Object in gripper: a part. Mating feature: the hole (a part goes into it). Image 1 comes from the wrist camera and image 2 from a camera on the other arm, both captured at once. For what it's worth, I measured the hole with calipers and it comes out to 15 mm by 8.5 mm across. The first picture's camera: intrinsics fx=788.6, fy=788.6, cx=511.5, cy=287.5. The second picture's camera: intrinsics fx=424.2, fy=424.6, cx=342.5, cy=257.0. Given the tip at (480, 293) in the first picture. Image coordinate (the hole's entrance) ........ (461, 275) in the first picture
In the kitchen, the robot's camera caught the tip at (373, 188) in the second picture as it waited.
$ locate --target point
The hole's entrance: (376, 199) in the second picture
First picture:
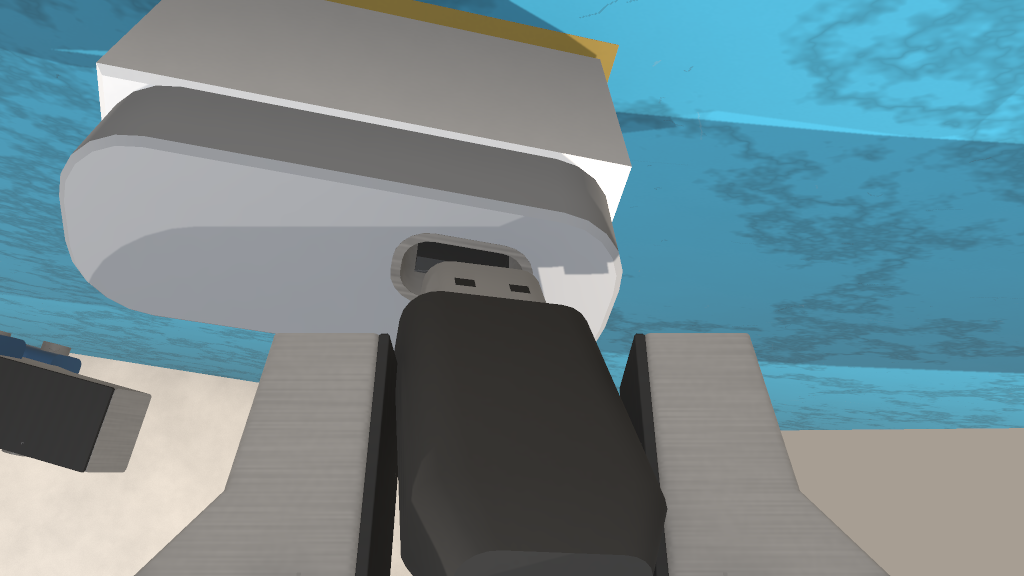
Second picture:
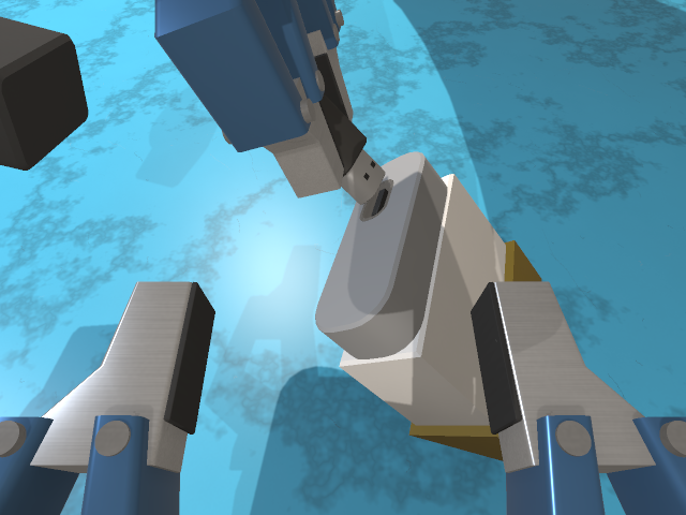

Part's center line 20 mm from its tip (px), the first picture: (503, 392)
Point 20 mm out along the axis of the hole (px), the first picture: (456, 390)
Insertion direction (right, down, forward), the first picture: [-0.02, -0.61, 0.80]
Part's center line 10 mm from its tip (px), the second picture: (350, 165)
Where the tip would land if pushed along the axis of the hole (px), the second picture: (378, 194)
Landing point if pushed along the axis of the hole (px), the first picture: (480, 278)

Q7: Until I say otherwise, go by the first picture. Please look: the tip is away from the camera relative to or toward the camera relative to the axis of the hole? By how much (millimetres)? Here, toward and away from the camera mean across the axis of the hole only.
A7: 0 mm

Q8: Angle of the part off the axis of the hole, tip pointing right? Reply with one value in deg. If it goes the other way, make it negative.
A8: -7

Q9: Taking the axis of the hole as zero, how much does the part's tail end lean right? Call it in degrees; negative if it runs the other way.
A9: +7

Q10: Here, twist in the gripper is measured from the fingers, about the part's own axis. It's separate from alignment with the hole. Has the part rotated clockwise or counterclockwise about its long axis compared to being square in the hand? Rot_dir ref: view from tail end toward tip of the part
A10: Clockwise

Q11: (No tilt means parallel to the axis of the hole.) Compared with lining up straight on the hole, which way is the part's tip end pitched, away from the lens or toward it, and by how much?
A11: Away from the lens, 8°

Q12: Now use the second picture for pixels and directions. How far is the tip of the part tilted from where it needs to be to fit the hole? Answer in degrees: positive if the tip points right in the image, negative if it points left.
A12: +4°
